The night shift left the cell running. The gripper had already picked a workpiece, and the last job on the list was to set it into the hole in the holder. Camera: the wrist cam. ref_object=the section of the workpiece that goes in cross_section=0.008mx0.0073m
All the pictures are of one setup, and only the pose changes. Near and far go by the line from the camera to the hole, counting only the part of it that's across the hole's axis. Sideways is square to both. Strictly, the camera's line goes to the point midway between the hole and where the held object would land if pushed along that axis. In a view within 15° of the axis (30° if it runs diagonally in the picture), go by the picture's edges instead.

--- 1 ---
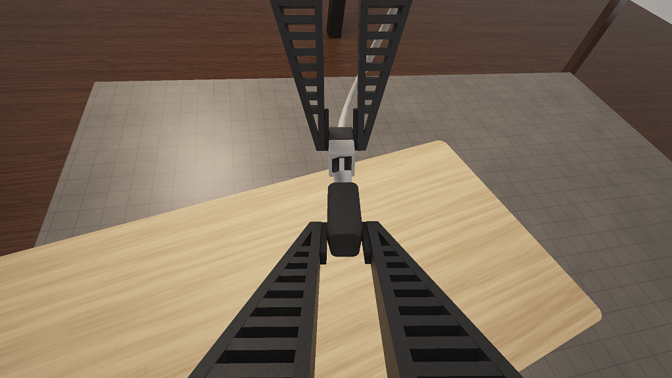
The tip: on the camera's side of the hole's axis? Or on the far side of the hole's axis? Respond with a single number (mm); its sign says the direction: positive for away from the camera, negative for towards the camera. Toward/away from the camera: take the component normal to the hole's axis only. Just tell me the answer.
0.0
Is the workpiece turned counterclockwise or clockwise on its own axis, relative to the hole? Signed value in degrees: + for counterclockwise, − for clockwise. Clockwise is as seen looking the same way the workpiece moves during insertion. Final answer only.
0

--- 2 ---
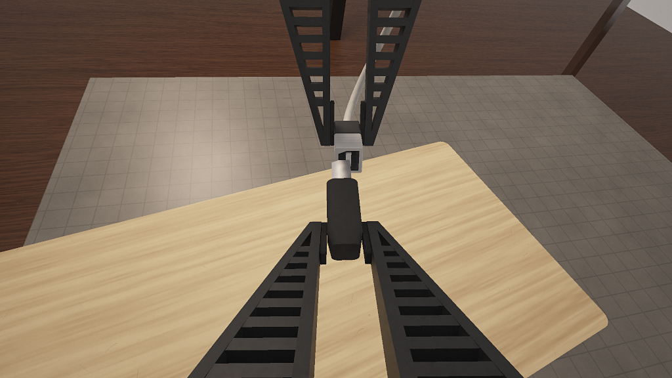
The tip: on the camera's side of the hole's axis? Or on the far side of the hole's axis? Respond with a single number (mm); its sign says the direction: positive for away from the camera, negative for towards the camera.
0.2
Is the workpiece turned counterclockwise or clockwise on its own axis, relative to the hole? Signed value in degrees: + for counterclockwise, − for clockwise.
1

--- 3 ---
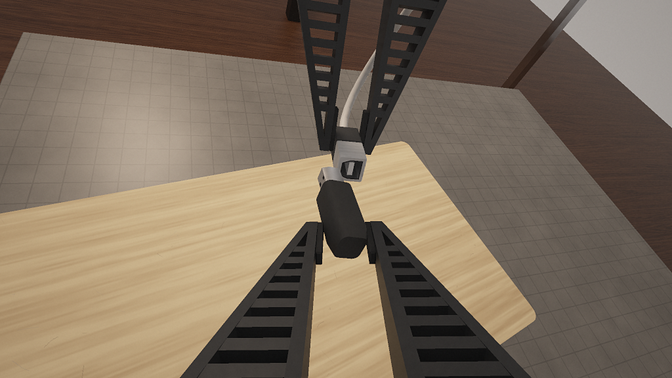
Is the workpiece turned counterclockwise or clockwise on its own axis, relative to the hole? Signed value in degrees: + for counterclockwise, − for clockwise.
-12

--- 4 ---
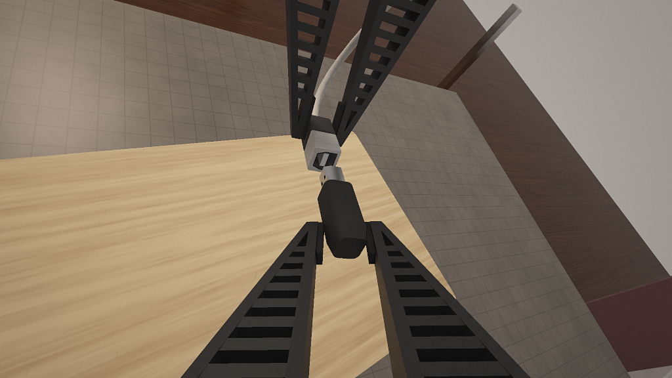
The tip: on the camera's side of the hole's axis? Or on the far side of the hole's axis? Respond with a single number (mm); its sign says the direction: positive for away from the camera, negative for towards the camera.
2.5
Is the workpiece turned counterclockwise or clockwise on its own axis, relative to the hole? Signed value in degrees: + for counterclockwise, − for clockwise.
-1

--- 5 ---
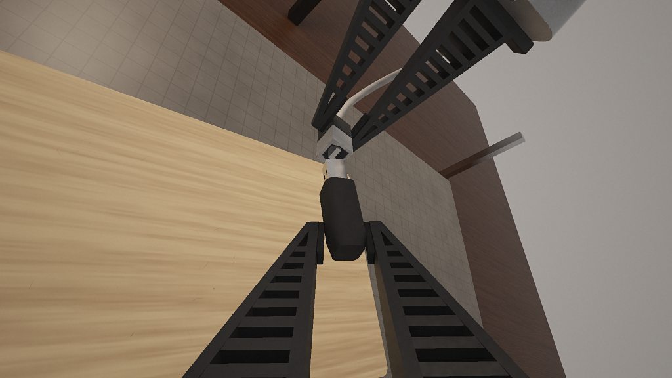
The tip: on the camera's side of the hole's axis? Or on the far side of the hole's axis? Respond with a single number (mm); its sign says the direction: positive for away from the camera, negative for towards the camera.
-2.2
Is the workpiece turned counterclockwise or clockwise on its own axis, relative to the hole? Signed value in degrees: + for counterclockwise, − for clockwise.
22

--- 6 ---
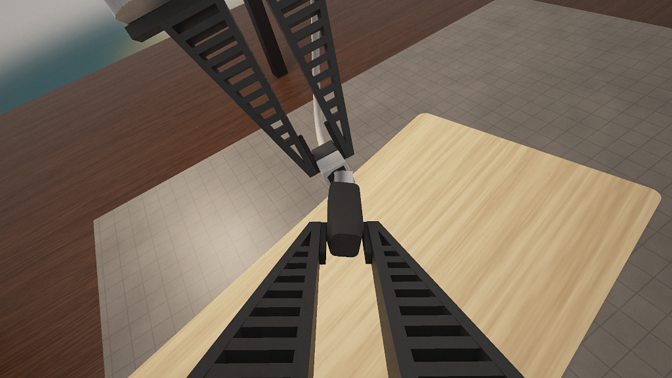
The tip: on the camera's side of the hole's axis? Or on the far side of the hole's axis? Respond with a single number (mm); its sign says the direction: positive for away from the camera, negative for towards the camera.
-2.1
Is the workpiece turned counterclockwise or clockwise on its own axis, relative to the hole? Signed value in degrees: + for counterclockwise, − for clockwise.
-31
